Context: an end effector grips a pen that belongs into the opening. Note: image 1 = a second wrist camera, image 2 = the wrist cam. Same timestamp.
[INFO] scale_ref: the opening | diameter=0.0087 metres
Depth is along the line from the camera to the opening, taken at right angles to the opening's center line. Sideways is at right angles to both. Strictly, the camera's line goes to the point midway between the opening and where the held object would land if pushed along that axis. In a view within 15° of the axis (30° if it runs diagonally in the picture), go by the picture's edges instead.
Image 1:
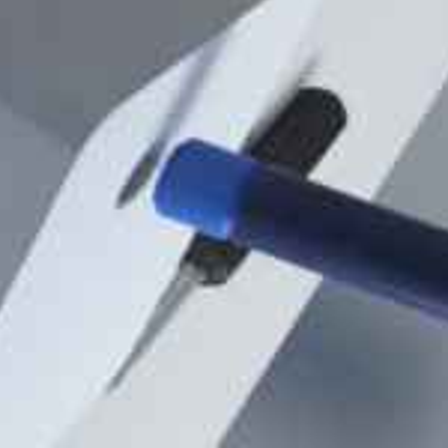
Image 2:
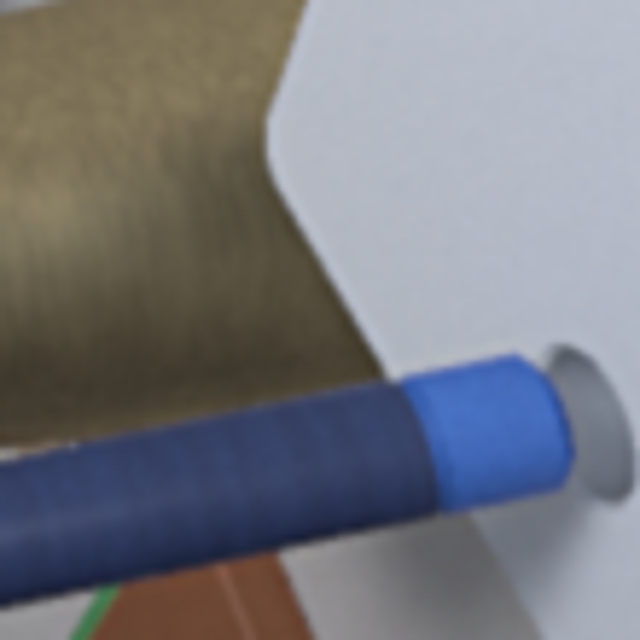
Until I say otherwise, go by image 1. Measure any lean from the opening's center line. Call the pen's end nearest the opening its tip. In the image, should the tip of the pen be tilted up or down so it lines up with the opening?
up

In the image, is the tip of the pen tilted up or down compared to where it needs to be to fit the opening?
down

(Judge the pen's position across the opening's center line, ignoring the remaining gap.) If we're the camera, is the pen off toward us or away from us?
away from us

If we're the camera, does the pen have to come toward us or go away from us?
toward us
